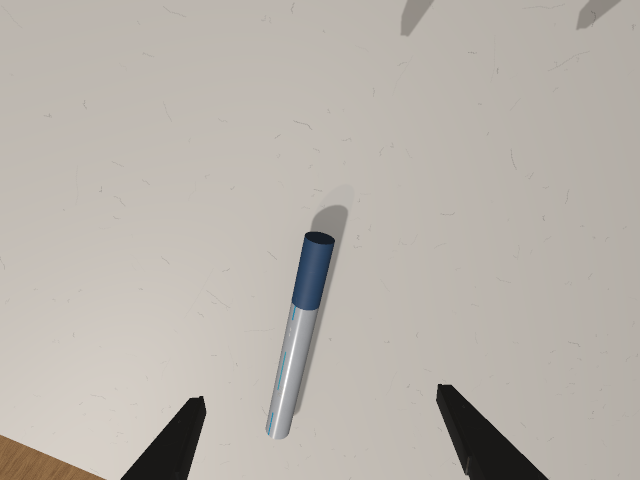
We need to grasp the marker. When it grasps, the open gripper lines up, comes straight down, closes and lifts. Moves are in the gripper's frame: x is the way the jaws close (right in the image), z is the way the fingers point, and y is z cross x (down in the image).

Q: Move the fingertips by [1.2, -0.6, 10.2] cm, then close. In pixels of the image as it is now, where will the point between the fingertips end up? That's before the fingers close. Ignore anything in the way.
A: [337, 240]

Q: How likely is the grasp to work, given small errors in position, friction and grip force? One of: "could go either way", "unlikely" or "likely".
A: could go either way

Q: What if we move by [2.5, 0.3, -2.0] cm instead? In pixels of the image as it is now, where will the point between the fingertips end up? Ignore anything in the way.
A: [421, 459]

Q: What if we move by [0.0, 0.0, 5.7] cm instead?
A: [316, 296]

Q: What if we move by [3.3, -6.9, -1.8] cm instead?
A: [487, 183]

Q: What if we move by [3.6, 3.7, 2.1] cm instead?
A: [414, 422]

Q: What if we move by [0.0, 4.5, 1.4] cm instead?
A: [324, 458]

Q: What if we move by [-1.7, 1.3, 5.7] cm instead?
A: [280, 324]
